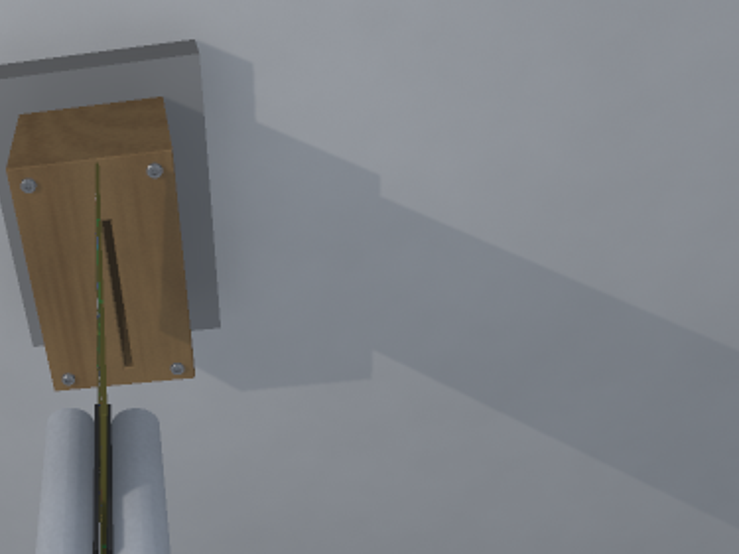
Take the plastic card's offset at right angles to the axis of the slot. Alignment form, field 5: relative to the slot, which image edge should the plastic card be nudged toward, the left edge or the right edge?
Right edge

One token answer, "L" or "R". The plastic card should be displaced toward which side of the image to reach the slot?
R

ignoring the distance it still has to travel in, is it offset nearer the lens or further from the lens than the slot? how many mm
nearer the lens, 26.0 mm

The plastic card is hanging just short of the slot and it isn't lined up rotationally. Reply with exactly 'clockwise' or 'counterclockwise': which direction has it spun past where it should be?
clockwise
